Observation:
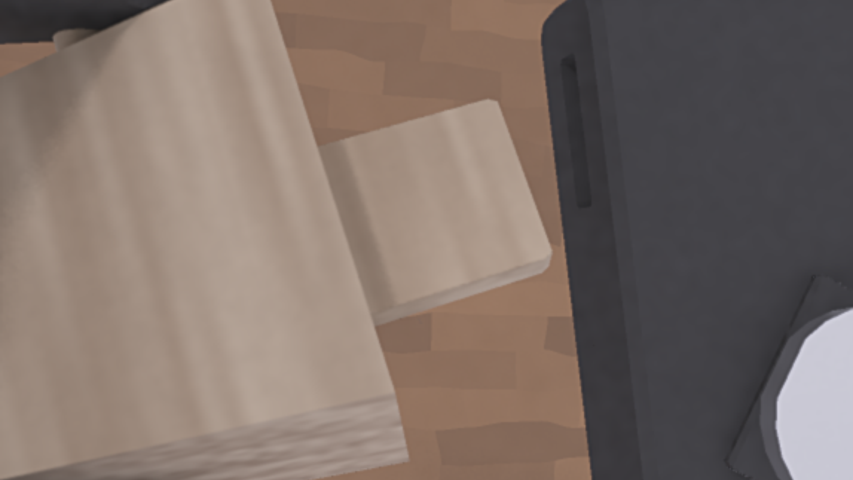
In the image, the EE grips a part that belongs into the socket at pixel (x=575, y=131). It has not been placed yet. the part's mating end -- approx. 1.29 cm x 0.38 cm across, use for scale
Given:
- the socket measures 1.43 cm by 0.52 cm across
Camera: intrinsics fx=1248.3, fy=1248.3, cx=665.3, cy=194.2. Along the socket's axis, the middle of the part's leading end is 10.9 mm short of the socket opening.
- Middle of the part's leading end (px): [522, 183]
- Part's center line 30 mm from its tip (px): [98, 310]
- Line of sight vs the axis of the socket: 74 degrees
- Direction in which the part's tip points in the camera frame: [0.92, -0.29, 0.26]
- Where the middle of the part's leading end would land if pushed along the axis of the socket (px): [661, 168]
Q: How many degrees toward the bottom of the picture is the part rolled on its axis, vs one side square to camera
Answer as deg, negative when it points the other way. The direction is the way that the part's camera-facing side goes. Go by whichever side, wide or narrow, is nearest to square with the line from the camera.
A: -18
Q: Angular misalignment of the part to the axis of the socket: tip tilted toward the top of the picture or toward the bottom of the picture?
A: Up
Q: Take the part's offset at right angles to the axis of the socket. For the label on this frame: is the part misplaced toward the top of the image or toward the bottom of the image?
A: Bottom
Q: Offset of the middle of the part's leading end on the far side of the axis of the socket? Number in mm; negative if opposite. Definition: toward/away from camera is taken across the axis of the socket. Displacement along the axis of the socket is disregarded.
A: -22.6
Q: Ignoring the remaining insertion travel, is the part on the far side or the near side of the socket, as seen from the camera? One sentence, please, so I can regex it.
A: It is on the near side.
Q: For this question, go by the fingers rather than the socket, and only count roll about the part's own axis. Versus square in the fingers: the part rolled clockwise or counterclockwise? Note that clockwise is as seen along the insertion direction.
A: Counterclockwise
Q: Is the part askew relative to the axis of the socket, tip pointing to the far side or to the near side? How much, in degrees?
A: Near side, 4 degrees
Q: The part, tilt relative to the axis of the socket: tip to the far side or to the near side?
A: Near side
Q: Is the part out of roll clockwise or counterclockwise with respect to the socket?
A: Counterclockwise
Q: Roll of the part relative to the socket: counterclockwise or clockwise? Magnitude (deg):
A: Counterclockwise, 18 degrees
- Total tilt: 11 degrees
